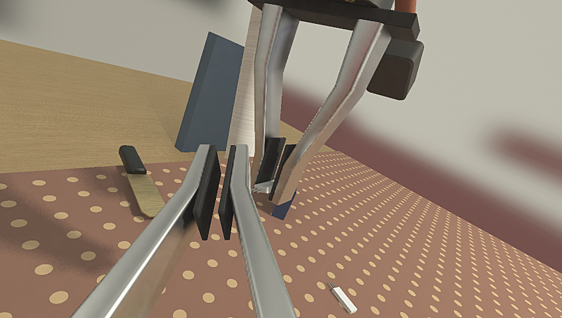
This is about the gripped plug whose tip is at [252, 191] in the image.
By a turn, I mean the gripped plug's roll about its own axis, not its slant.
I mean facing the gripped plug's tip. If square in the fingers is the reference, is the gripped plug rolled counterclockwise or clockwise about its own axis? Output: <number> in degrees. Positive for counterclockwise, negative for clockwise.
+16
